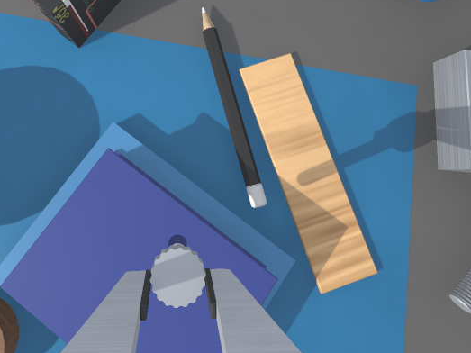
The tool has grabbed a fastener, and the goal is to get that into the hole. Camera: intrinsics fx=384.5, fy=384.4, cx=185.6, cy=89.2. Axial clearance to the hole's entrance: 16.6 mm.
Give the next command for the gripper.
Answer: It's lined up and straight, so push it straight in.

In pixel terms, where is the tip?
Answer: (177, 252)

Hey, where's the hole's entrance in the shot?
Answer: (177, 244)

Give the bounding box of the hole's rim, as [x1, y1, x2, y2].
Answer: [168, 234, 187, 254]

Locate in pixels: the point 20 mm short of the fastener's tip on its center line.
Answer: (177, 262)

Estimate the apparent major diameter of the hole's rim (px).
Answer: 20

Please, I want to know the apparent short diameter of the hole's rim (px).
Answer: 19

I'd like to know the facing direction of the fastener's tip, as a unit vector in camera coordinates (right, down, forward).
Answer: [-0.02, 0.21, 0.98]

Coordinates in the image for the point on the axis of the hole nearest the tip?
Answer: (177, 251)

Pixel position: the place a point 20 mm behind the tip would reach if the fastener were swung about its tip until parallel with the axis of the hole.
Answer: (177, 262)

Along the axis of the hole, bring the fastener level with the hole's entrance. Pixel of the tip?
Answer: (177, 245)
